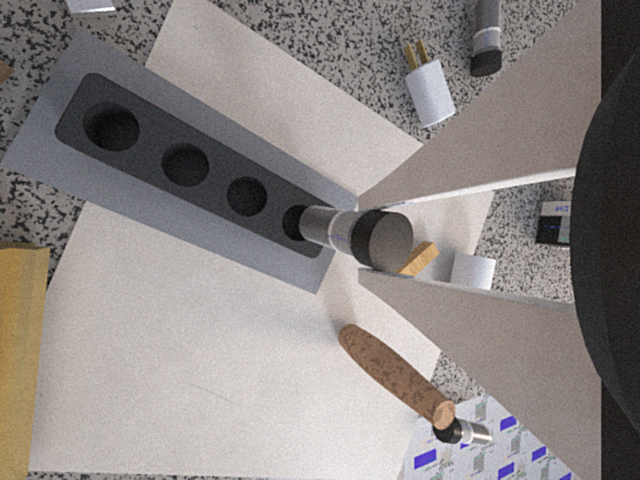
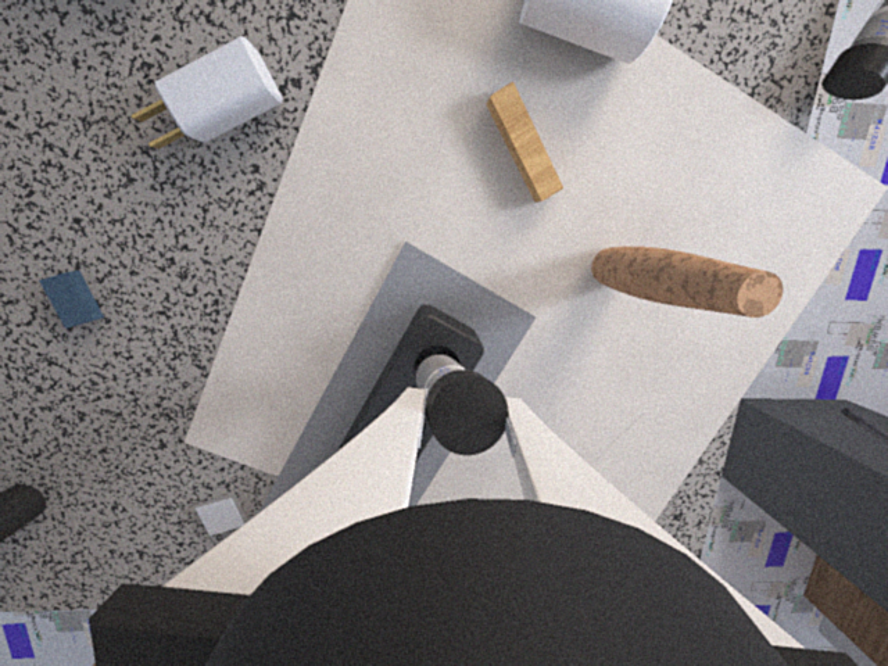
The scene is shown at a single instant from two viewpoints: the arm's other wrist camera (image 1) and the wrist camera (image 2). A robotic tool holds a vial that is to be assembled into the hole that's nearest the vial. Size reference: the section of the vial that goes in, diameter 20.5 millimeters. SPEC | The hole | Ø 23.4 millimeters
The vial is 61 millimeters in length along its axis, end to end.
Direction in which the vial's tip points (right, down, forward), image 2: [-0.17, -0.09, 0.98]
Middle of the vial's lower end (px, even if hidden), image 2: (438, 377)

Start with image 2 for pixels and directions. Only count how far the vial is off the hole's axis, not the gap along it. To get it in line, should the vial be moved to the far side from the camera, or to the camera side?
To the far side from the camera, 2.3 mm.
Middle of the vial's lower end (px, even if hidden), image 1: (314, 223)
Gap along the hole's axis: 19.0 mm

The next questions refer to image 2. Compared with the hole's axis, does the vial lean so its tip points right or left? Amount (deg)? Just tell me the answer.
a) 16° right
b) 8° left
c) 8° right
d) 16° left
b

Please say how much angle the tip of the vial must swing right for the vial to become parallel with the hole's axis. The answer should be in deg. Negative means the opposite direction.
+8
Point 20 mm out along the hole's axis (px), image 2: (439, 382)
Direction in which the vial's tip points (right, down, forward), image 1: [-0.53, -0.18, 0.83]

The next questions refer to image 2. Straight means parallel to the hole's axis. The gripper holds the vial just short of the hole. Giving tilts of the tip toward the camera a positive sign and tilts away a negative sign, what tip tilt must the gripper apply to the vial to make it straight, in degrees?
+9°

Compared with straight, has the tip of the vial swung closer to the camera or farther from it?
farther
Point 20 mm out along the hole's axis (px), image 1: (311, 224)
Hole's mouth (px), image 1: (299, 223)
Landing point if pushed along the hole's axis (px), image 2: (436, 363)
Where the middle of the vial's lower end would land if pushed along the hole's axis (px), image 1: (303, 222)
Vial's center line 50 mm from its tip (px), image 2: (462, 406)
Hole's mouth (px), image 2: (437, 367)
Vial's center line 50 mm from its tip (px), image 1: (374, 238)
